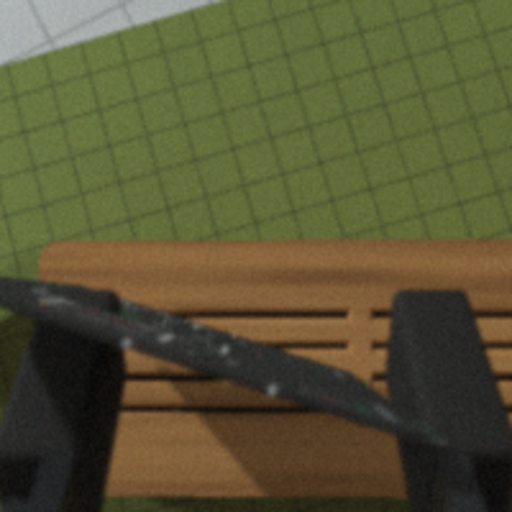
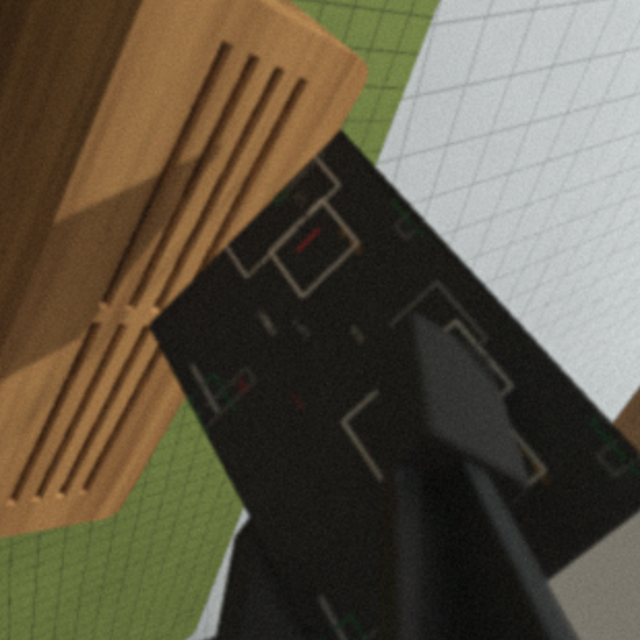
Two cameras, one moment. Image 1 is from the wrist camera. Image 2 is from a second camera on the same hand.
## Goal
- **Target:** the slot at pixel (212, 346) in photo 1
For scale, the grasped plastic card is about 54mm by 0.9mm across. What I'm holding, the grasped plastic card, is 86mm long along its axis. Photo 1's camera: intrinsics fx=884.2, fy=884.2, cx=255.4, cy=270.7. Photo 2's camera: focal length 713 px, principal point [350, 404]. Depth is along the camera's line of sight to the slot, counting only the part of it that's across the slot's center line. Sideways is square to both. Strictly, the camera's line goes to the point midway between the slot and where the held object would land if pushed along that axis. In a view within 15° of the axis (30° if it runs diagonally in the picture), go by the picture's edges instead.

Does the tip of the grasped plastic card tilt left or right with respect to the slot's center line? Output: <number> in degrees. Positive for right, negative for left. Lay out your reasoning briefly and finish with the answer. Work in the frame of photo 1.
Tip at [214, 330]
50 mm back along its center line: [196, 341]
If it were straight, that would be at [182, 300]
The difference has a component of 14.4 px right
At about 7.41 px/mm, that's 14.4 / 7.41 = 1.9 mm
Its tail end leans asin(1.9 / 50) = 2° that way, so its tip points left
Answer: -2
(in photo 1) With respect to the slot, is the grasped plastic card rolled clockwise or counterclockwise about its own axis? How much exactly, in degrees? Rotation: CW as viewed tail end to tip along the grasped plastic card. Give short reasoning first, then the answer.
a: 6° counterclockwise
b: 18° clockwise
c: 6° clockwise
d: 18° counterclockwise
Across its tip, its midline runs from [86, 289] to [342, 371]
Matched to the slot, that would run from [79, 330] to [348, 330]
So it's rolled about 18° clockwise
Answer: b
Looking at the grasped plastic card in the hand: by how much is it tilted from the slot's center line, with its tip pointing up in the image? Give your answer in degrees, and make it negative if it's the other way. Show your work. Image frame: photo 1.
Tip at [214, 330]
50 mm back along its center line: [196, 341]
If it were straight, that would be at [182, 300]
The difference has a component of 41.4 px down in the image
At about 7.41 px/mm, that's 41.4 / 7.41 = 5.6 mm
Its tail end leans asin(5.6 / 50) = 6° that way, so its tip points up in the image
Answer: 6
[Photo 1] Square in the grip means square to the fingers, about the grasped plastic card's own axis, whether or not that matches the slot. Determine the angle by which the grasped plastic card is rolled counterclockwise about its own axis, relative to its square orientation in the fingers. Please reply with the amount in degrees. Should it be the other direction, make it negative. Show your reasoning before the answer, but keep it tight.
Across its tip, its midline runs from [86, 289] to [342, 371]
Square in the fingers, that would run from [79, 330] to [348, 330]
So it's rolled about 18° clockwise
Answer: -18
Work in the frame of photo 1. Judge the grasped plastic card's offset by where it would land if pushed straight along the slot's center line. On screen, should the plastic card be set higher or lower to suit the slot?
lower
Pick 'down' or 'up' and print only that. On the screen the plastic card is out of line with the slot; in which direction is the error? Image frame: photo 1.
up
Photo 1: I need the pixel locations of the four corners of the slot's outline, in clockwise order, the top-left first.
[82, 343], [343, 343], [343, 349], [82, 349]
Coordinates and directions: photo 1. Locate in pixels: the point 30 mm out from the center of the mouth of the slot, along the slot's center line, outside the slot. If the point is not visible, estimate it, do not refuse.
[196, 335]
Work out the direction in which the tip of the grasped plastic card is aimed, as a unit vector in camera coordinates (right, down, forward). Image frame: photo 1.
[0.00, 0.04, 1.00]
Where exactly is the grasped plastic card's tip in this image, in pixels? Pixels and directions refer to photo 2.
[241, 231]
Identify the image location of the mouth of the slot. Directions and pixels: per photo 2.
[212, 200]
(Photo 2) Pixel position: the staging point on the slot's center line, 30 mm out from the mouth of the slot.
[297, 296]
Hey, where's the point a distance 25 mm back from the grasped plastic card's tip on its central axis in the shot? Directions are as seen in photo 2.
[299, 315]
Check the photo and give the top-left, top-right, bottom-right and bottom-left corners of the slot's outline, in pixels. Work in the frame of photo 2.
[273, 76], [277, 78], [160, 305], [156, 305]
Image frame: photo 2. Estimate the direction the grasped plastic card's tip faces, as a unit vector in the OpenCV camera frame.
[-0.49, -0.72, 0.49]
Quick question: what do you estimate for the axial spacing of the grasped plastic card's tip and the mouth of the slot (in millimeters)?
8.1
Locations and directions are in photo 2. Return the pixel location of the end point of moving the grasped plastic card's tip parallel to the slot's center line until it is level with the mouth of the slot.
[219, 207]
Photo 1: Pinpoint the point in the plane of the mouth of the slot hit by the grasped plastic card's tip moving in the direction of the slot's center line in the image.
[217, 333]
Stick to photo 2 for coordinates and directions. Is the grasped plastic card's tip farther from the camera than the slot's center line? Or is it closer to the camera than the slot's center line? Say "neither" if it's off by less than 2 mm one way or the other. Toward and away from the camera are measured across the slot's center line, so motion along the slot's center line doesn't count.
Farther
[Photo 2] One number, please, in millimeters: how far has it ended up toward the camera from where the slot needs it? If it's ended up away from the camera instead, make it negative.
-2.8 mm
